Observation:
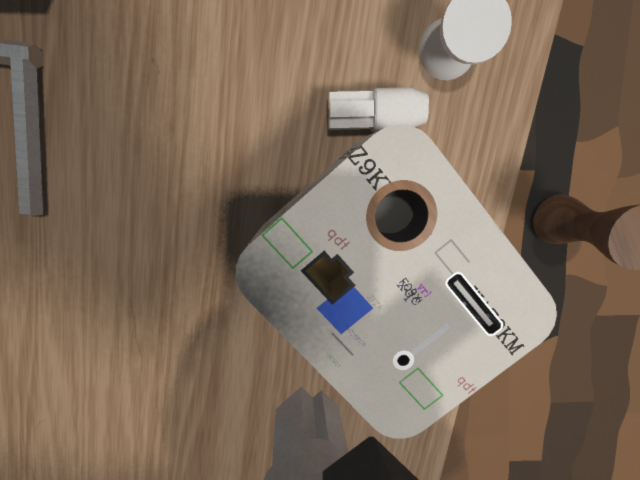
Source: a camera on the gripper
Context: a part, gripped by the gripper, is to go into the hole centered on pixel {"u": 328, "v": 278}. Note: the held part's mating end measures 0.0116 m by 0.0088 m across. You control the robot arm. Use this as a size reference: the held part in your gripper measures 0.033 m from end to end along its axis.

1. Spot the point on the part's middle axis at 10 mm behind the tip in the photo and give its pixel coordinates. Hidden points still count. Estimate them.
(312, 455)
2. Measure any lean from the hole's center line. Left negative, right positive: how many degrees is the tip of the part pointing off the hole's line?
-3.0°
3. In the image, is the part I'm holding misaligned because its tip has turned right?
No
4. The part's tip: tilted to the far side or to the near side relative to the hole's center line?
far side
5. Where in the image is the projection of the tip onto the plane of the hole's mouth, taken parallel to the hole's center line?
(308, 325)
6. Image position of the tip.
(309, 416)
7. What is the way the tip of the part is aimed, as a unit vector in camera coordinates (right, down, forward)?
[-0.08, -0.16, 0.98]
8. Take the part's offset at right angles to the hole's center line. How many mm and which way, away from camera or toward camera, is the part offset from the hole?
14 mm away from the camera.
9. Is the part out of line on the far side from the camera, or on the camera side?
On the far side from the camera, 14 mm.
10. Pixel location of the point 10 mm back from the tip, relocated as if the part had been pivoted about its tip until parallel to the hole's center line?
(309, 458)
